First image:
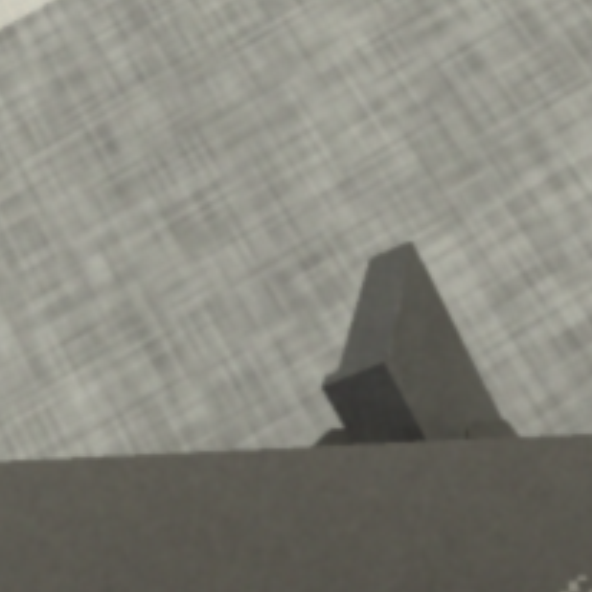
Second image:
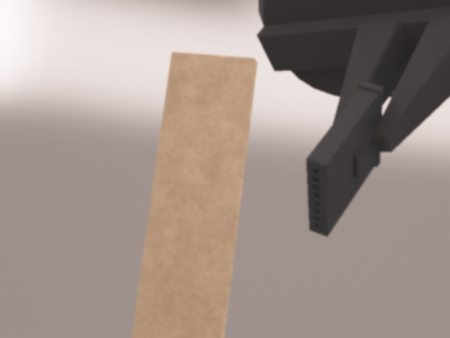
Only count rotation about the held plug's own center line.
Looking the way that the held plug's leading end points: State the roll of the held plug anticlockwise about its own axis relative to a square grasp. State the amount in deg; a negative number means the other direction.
+21

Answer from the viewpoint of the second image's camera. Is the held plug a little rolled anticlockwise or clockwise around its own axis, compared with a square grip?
Clockwise

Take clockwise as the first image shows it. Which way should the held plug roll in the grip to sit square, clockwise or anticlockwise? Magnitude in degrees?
21° clockwise

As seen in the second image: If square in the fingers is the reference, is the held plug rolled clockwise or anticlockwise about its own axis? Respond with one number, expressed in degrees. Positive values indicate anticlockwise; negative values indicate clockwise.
-21

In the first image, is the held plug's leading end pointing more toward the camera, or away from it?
Away

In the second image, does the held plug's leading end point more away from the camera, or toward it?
Toward
